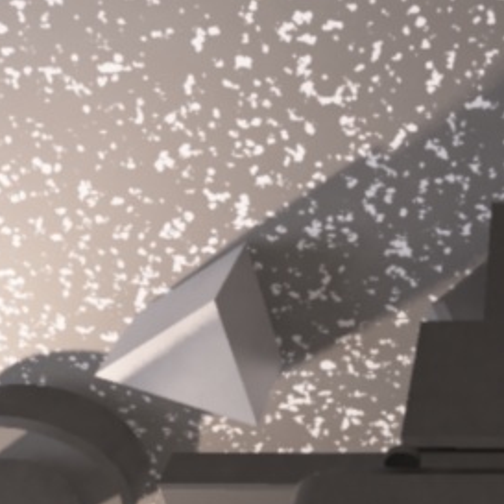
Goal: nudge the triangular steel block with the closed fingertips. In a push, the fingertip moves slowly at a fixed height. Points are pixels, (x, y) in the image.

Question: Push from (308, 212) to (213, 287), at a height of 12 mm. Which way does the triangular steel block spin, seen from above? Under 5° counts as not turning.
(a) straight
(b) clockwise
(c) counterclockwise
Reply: c
